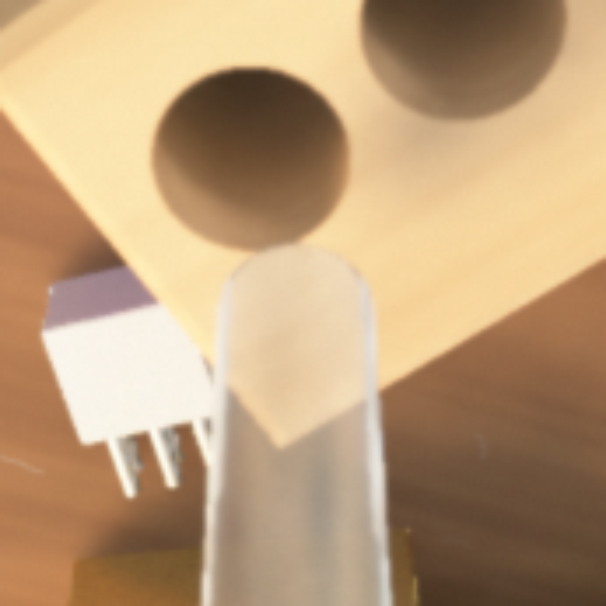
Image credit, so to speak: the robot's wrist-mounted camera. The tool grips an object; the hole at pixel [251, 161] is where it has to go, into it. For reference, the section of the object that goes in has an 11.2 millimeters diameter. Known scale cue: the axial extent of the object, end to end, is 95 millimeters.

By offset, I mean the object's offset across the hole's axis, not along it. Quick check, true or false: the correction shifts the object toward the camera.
True
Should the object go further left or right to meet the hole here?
left
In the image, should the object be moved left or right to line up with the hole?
Left
